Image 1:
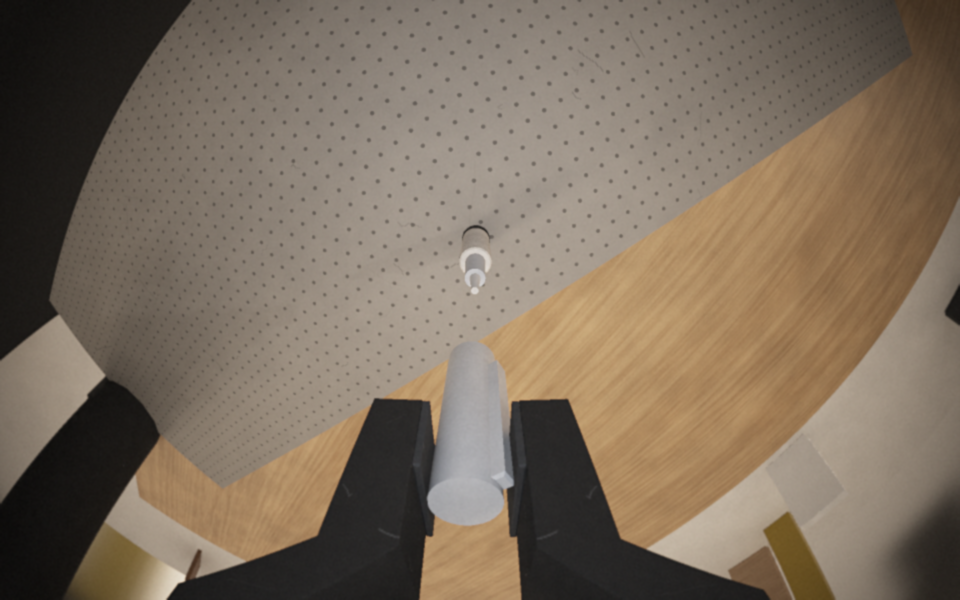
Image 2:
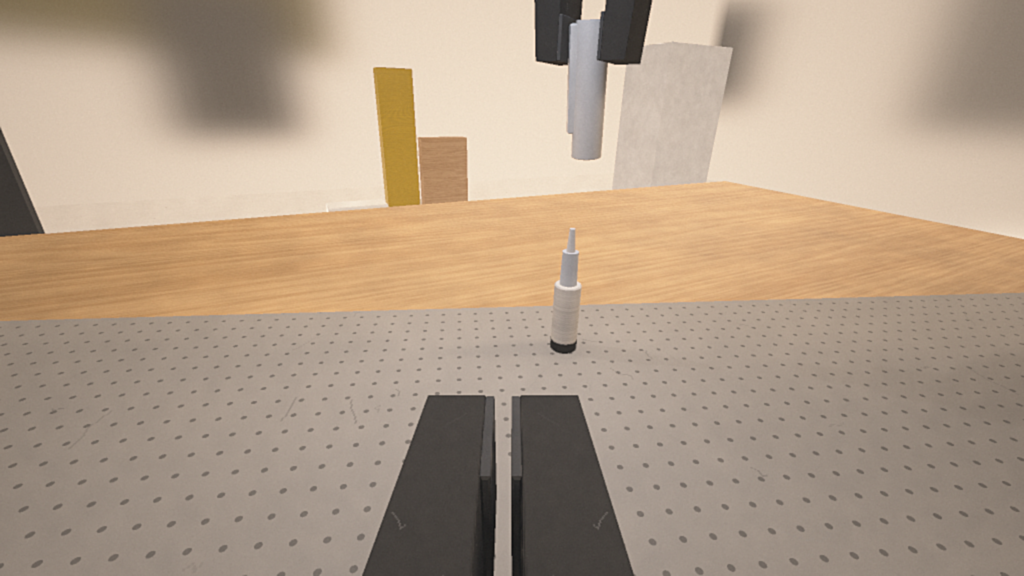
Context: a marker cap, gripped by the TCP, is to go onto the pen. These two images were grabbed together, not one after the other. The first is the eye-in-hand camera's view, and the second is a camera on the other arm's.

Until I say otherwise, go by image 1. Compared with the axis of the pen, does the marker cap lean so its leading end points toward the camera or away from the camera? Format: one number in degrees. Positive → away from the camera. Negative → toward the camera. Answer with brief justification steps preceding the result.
If it were straight, the marker cap would be seen about 35° from end-on
It's seen about 29° from end-on
Its back end leans 35 - 29 = 6° toward the camera, so its leading end points away from the camera
So: 6

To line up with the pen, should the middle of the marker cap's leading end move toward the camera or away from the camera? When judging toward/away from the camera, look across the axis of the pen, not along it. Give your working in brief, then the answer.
Image 1: leading end at (471, 361), pen at (474, 290)
Image 2: leading end at (586, 157), pen at (572, 228)
Let g be the gap along the axis, d the offset away from image 1's camera, and s the offset to the right in image 1
s ≈ -0.4 mm
In image 1 it looks 18.5 mm out along the axis: 0.42 g + 0.91 d = 18.5
In image 2 it looks 29.2 mm out along the axis: 0.96 g + 0.24 d + 0.1 s = 29.2
Solving: g = 28.7 mm, d = 7.1 mm
So: toward

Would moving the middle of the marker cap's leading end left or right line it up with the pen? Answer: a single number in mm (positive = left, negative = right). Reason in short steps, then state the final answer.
Leading end at (471, 361), pen at (474, 290)
Gap along the axis ≈ 28.5 mm
Pushed straight on, it lands at (473, 311)
Its miss has a component of 1.1 px left
Scale that way ≈ 3.12 px/mm
Offset = 1.1 / 3.12 = 0.4 mm
So: -0.4

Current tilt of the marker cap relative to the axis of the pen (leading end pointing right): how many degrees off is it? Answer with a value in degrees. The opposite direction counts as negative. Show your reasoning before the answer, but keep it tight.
Leading end at (471, 361)
30 mm back along its center line: (468, 434)
If it were straight, that would be at (469, 447)
The difference has a component of 1.4 px left
At about 5.1 px/mm, that's 1.4 / 5.1 = 0.3 mm
Its back end leans asin(0.3 / 30) = 1° that way, so its leading end points right
So: 1
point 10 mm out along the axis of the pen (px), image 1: (474, 304)
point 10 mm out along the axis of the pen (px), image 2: (574, 205)
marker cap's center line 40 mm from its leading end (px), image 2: (592, 44)
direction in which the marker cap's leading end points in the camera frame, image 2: [0.03, 0.87, 0.49]
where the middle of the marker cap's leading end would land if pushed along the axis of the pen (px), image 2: (580, 225)
